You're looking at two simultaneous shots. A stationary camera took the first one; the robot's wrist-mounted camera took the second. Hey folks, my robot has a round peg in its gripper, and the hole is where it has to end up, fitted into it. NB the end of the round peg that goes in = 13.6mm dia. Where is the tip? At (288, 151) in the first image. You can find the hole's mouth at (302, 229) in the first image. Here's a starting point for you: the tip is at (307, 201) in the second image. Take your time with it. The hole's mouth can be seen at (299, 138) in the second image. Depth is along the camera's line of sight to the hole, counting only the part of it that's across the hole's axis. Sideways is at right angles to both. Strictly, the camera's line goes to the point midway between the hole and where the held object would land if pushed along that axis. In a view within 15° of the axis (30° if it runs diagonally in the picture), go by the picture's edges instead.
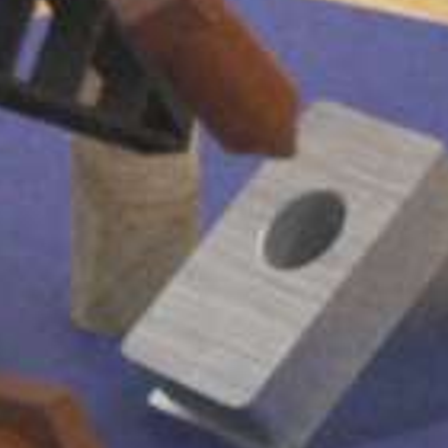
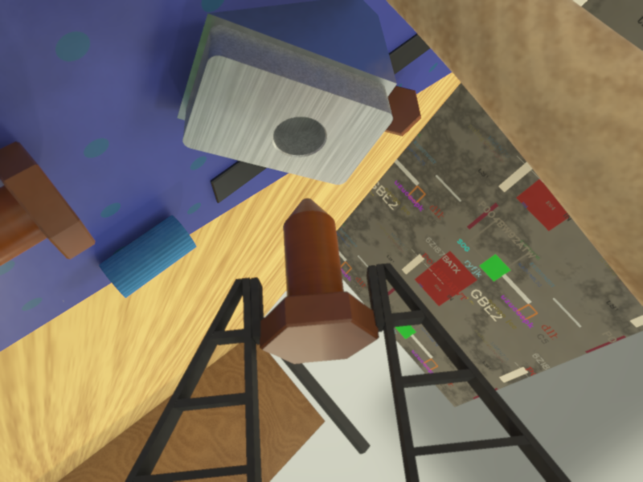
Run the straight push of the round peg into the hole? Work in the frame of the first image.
Not yet. Move the round peg 5.8 mm left and 5.0 mm farther from the camera. Then slide it straight in.
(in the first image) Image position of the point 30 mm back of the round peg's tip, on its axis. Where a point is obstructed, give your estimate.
(172, 16)
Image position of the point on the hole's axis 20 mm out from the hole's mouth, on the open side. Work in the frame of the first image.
(229, 145)
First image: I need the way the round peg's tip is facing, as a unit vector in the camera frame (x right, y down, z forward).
[0.45, 0.56, 0.69]
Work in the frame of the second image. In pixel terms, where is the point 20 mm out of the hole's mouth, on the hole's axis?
(304, 195)
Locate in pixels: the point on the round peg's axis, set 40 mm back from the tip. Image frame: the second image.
(319, 343)
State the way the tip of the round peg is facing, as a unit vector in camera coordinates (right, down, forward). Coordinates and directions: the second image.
[-0.09, -0.83, 0.55]
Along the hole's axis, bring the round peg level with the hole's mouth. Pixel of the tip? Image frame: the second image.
(302, 157)
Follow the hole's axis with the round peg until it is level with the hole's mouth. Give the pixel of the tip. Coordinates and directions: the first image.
(346, 219)
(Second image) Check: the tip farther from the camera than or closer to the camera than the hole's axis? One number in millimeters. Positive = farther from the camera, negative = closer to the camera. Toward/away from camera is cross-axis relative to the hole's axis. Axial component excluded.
7.7
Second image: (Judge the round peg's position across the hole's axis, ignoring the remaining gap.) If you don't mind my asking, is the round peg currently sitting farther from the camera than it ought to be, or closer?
farther
